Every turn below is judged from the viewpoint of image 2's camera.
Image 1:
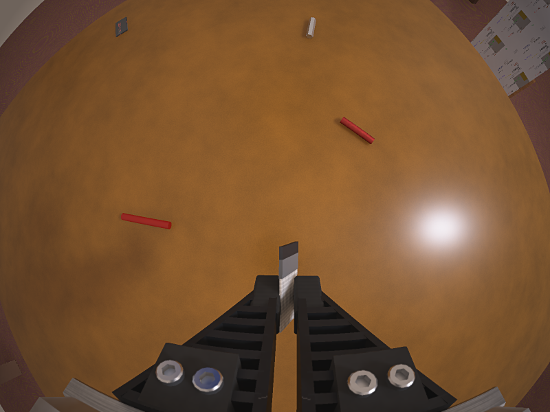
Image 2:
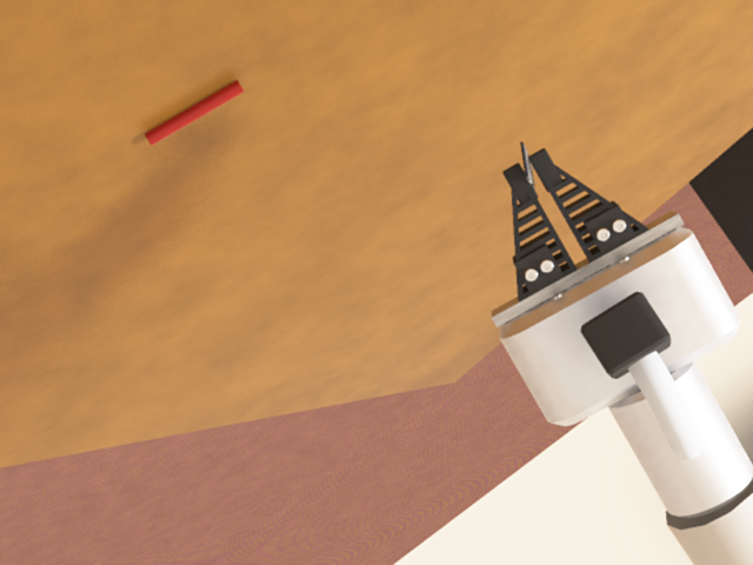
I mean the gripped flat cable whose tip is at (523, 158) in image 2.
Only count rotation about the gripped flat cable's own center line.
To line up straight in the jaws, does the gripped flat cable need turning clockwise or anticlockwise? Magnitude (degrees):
20° anticlockwise
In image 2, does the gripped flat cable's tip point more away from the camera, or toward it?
toward
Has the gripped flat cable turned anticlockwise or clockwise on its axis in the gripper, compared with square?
clockwise
